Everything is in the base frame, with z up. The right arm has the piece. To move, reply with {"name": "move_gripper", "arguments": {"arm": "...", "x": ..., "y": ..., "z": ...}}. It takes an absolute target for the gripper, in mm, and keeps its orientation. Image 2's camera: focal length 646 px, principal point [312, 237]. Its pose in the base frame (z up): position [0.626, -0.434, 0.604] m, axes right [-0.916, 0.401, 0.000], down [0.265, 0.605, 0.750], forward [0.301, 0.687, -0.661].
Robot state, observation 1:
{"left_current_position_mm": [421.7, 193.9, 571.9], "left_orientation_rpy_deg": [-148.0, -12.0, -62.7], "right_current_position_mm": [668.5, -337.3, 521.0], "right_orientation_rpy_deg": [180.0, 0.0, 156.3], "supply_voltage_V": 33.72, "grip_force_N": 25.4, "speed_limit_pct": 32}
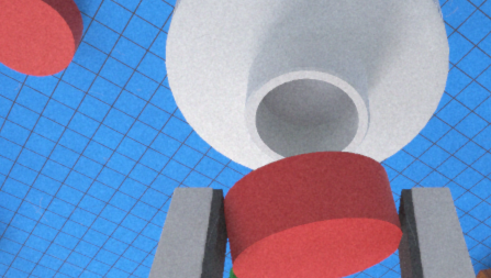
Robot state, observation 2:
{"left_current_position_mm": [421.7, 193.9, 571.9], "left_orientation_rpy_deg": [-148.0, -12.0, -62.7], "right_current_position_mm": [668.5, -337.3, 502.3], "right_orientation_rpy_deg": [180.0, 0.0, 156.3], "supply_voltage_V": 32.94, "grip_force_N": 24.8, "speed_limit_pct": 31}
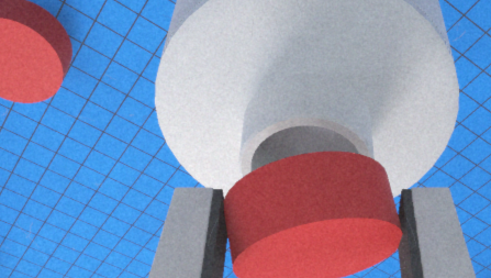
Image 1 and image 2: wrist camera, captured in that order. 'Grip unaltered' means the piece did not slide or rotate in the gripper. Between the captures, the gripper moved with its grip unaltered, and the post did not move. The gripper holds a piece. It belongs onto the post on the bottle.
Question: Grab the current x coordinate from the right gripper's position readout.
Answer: 668.5 mm
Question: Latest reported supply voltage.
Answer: 32.94 V
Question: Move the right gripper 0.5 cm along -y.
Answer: {"name": "move_gripper", "arguments": {"arm": "right", "x": 668.5, "y": -342.3, "z": 502.3}}
